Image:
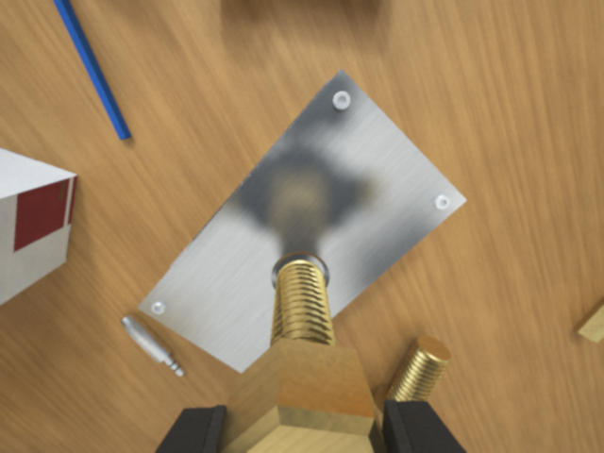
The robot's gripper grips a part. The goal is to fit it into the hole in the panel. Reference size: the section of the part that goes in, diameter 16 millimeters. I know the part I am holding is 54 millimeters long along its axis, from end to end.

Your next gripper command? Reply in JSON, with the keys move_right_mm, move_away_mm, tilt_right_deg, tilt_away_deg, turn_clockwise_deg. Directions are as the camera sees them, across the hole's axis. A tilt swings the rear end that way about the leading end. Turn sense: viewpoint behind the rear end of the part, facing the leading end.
{"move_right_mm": 0.0, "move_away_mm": 0.1, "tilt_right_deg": 0, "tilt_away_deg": 0, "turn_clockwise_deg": 0}
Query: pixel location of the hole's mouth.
[300, 277]
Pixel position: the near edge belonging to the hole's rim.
[299, 255]
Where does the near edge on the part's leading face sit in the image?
[299, 260]
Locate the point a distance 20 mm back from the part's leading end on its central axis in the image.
[302, 322]
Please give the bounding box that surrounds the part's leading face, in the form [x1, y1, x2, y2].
[278, 260, 322, 298]
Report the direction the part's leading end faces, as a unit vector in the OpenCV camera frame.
[-0.02, -0.35, 0.94]
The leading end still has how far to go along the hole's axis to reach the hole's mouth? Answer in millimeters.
2 mm
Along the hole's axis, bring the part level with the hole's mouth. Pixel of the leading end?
[300, 277]
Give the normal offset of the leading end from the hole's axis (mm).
0
